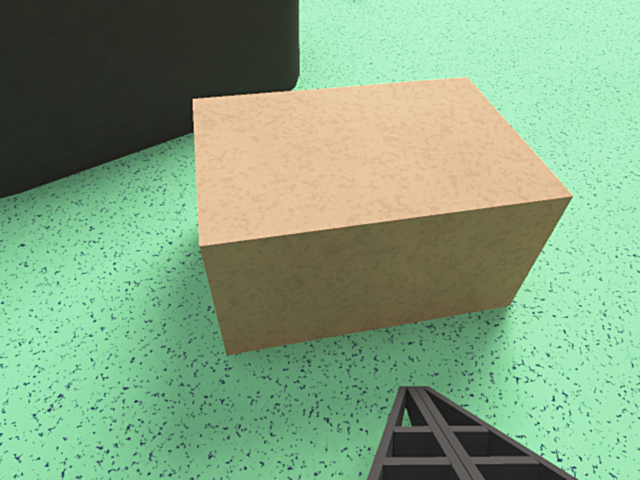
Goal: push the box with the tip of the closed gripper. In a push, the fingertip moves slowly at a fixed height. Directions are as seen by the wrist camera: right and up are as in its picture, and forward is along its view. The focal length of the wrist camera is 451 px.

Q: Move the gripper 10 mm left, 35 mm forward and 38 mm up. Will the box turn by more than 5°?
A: No
